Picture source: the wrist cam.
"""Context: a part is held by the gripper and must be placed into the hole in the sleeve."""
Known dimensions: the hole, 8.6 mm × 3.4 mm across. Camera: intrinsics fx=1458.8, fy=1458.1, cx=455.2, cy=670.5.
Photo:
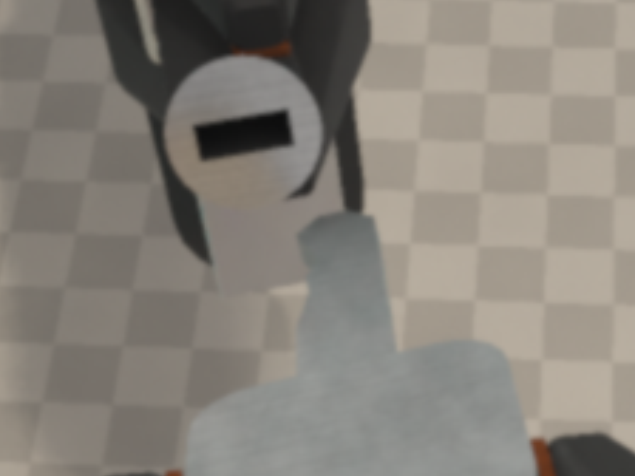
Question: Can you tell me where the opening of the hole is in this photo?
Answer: [244, 135]
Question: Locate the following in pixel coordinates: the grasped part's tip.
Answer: [334, 227]
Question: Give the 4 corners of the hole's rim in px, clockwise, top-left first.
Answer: [192, 125], [288, 108], [294, 145], [200, 161]
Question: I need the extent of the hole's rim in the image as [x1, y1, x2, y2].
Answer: [192, 108, 294, 161]
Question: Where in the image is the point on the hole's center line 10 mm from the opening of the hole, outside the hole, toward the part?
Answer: [256, 184]
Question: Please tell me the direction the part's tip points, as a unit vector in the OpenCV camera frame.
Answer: [-0.10, -0.64, 0.76]
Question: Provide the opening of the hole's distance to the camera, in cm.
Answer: 14.0 cm
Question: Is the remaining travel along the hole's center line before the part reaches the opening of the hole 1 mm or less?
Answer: Yes
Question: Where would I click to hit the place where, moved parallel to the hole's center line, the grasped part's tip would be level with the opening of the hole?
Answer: [333, 223]
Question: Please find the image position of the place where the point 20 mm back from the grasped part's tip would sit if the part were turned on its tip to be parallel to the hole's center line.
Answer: [369, 335]
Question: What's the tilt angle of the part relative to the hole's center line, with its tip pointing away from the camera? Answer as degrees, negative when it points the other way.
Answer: 4
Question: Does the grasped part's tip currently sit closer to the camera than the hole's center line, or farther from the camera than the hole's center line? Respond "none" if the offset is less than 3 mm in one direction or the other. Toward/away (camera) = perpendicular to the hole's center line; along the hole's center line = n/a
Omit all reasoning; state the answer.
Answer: Farther
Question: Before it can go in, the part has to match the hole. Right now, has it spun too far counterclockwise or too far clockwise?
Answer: counterclockwise
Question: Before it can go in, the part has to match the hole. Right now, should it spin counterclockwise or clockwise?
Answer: clockwise
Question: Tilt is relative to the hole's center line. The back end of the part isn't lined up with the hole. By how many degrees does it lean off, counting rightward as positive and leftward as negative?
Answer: -5°
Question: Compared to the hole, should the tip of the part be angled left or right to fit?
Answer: Left.
